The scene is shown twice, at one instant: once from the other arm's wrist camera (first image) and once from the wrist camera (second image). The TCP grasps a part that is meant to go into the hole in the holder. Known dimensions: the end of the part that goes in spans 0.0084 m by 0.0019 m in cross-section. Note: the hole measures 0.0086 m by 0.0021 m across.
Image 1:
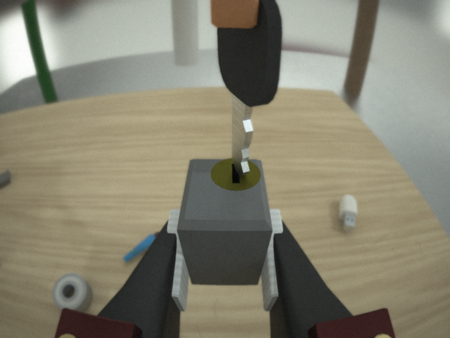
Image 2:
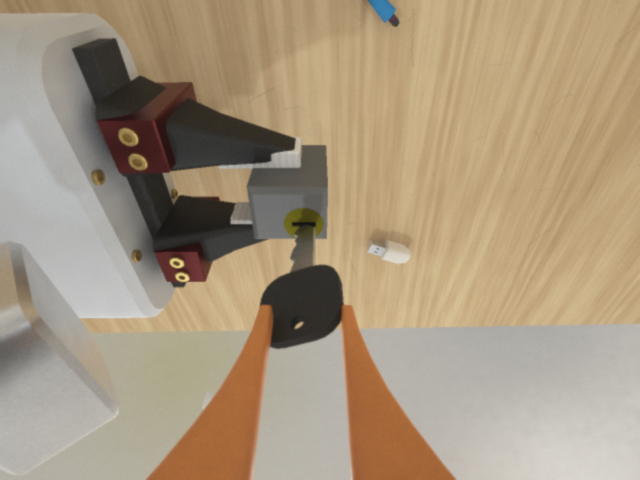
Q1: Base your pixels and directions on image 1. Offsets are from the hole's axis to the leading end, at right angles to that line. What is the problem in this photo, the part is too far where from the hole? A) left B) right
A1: B
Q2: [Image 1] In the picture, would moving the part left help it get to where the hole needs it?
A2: Yes
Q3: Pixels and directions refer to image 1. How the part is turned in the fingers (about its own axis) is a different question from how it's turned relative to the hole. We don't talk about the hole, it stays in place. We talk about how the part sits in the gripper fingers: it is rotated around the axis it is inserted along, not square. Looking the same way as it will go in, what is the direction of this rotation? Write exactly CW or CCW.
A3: CCW
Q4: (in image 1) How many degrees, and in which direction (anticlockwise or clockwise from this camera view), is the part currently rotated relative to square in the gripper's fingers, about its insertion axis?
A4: 22°, anticlockwise
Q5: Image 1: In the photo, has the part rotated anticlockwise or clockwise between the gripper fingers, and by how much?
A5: It has rotated 22° anticlockwise between the fingers.
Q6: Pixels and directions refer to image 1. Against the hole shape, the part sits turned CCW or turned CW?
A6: CCW
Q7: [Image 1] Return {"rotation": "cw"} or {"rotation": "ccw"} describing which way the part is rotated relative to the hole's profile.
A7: {"rotation": "ccw"}
